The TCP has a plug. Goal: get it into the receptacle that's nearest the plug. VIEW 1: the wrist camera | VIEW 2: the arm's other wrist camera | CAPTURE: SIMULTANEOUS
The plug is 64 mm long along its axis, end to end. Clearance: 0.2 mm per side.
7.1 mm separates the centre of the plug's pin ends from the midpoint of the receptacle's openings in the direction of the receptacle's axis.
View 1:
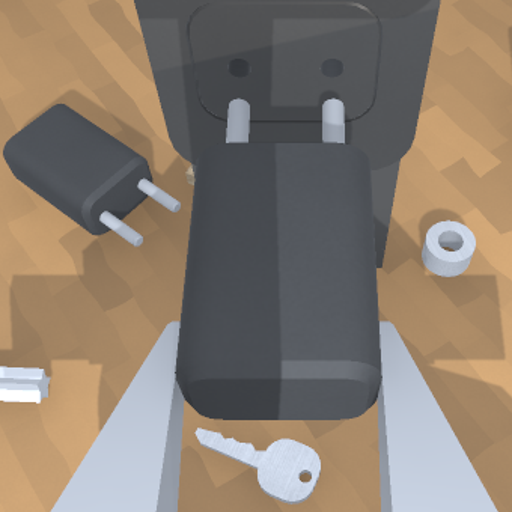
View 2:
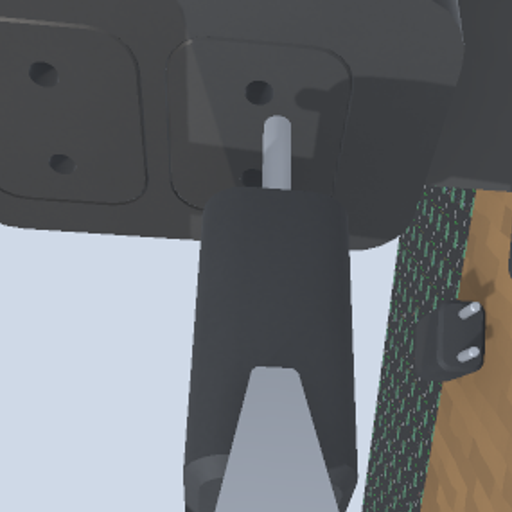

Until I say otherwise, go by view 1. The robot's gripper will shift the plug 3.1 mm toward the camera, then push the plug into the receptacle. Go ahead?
Yes. It's already straight, so go ahead.
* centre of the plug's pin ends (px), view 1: (286, 105)
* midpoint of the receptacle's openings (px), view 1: (285, 68)
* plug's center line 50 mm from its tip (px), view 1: (281, 322)
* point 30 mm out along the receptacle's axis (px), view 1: (282, 183)
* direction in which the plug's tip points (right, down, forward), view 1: [0.00, -0.88, 0.47]
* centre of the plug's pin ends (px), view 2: (273, 169)
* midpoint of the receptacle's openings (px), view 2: (256, 138)
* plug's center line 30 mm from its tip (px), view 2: (270, 312)
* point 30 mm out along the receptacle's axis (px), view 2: (251, 274)
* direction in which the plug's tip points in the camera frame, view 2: [0.00, -0.88, 0.47]
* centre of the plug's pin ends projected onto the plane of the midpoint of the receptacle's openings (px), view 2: (274, 139)
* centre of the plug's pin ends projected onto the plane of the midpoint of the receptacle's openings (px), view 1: (286, 80)

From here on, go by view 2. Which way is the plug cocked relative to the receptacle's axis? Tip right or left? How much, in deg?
0°

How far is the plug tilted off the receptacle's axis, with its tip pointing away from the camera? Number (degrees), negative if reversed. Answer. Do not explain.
0
